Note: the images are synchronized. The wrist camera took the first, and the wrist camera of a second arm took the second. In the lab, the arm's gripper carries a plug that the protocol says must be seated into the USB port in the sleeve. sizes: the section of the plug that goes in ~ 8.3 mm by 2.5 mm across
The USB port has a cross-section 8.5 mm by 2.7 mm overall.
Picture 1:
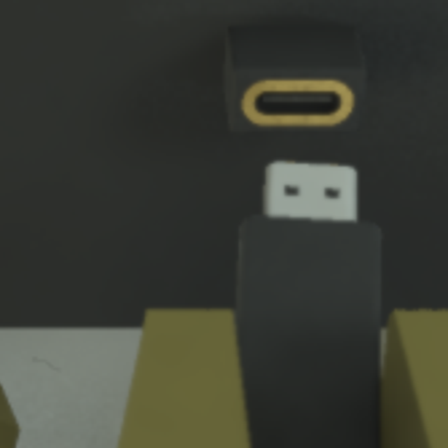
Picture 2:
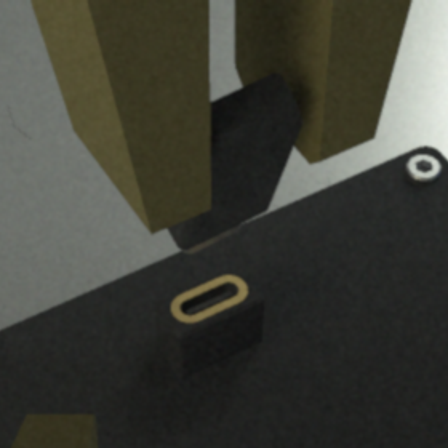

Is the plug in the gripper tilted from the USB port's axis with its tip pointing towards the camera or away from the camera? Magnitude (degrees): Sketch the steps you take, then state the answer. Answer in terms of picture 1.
Tip at (311, 170)
20 mm back along its center line: (306, 359)
If it were straight, that would be at (336, 299)
The difference has a component of 63.7 px away from the camera
At about 9.56 px/mm, that's 63.7 / 9.56 = 6.7 mm
Its rear end leans asin(6.7 / 20) = 20° that way, so its tip points towards the camera
=> 20° towards
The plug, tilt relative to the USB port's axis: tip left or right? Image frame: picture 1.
Right
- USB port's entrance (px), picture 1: (297, 102)
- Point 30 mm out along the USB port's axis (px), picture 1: (332, 281)
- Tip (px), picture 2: (209, 234)
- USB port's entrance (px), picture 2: (209, 298)
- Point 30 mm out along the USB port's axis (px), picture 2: (209, 130)
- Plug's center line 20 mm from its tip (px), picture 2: (229, 170)
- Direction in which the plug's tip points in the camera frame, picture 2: [-0.11, 0.21, 0.97]
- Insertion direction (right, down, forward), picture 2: [0.00, 0.55, 0.84]
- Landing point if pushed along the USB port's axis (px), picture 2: (209, 298)
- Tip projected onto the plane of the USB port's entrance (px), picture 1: (298, 102)
